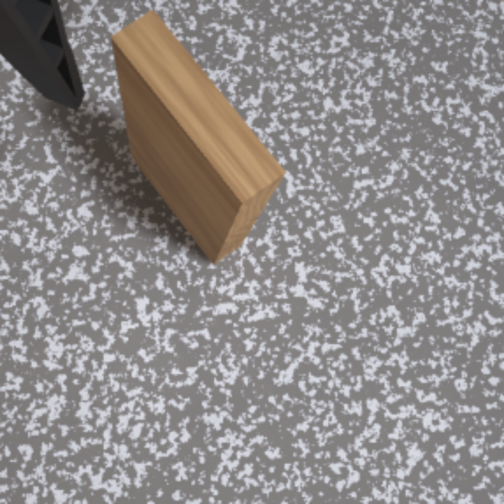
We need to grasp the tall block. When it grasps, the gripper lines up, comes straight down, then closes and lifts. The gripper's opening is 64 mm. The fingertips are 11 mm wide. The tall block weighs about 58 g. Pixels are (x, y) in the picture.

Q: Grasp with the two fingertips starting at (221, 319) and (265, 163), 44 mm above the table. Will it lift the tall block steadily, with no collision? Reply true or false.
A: false
